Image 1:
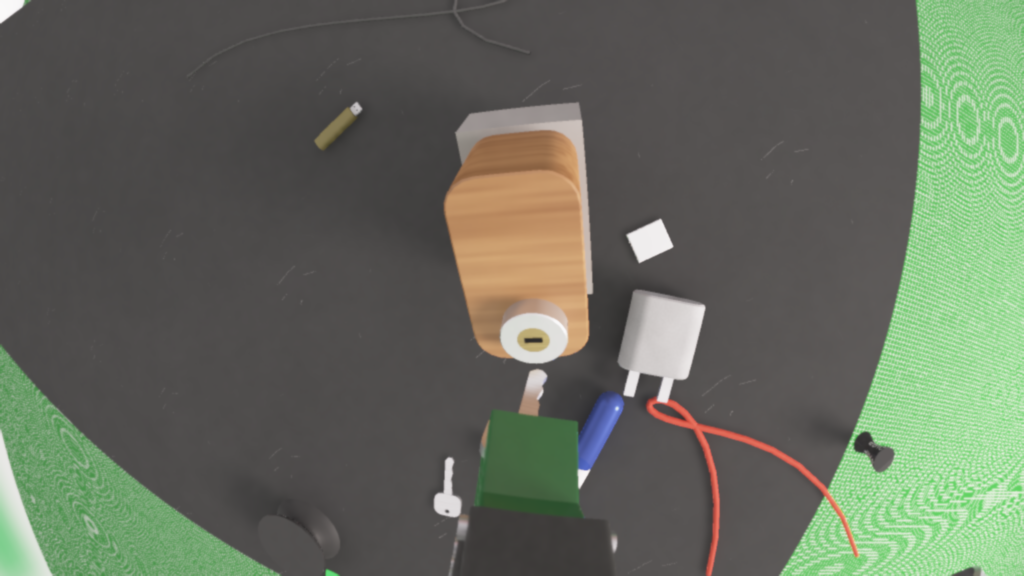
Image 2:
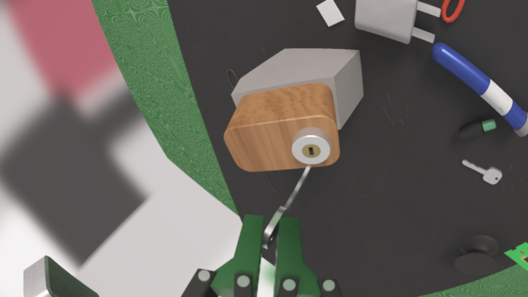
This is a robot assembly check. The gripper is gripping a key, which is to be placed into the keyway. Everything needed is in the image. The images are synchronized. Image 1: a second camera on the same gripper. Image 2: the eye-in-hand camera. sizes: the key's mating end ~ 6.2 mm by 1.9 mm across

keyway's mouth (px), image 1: (533, 340)
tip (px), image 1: (539, 372)
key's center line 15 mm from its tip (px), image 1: (534, 393)
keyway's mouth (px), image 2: (311, 151)
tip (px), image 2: (309, 166)
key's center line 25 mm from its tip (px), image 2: (290, 200)
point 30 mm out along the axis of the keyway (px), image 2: (309, 188)
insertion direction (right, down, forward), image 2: [0.17, -0.67, 0.72]
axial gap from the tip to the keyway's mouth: 16.3 mm
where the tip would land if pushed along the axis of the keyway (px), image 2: (310, 147)
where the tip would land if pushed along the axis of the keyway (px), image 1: (541, 339)

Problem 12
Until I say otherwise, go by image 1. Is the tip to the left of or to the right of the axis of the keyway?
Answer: right

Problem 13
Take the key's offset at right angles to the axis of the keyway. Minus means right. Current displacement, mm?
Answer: -3.0 mm

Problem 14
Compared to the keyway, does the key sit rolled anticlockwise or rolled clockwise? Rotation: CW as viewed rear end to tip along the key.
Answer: clockwise

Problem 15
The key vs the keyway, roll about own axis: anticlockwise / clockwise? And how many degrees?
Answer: 17° clockwise

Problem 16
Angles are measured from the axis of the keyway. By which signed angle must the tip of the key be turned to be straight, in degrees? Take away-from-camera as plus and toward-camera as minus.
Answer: -21°

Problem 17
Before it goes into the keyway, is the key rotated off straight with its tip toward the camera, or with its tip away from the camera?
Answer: It's rotated with its tip away from the camera.

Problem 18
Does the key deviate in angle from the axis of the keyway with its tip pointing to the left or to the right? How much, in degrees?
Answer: 4° right

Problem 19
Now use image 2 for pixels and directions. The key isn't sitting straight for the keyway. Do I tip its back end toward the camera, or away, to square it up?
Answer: Toward

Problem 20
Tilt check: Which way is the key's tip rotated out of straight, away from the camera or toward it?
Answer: The tip is rotated 5° toward the camera.
